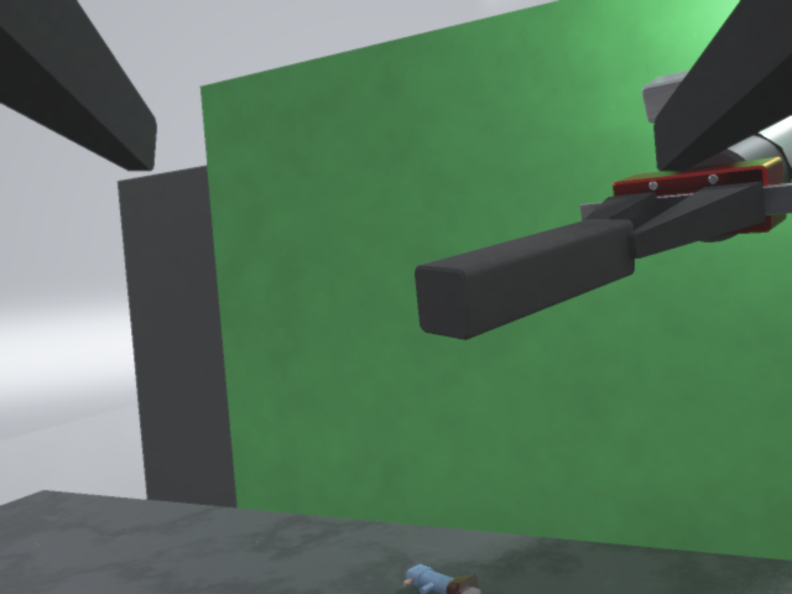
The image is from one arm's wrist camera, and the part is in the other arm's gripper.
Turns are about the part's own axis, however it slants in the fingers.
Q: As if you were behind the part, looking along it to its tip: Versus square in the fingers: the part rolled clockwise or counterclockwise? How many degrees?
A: counterclockwise, 4.2°
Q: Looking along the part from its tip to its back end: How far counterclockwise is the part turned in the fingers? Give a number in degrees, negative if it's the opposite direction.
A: -4.2
